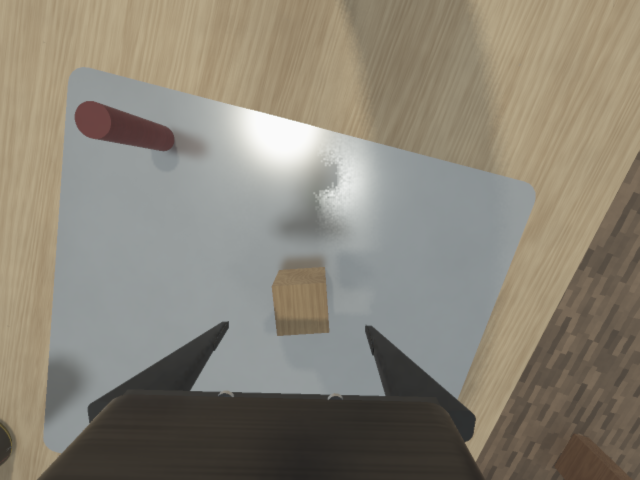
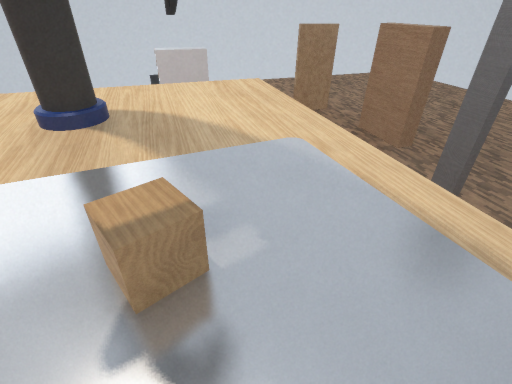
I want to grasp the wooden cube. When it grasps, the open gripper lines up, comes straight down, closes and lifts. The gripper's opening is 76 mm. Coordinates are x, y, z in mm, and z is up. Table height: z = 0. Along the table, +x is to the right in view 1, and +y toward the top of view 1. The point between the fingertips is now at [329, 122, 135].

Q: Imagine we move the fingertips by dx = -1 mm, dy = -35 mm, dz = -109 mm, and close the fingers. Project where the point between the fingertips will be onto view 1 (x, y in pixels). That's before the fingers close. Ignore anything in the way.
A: [305, 304]

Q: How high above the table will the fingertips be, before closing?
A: 26 mm

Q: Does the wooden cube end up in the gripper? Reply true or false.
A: true

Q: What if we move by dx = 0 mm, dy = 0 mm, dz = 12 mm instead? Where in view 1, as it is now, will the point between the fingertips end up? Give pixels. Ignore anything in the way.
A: [295, 337]

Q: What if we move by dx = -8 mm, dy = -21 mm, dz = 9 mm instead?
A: [282, 369]

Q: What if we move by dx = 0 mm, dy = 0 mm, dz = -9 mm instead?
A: [298, 318]

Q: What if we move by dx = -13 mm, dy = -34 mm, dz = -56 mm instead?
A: [285, 331]
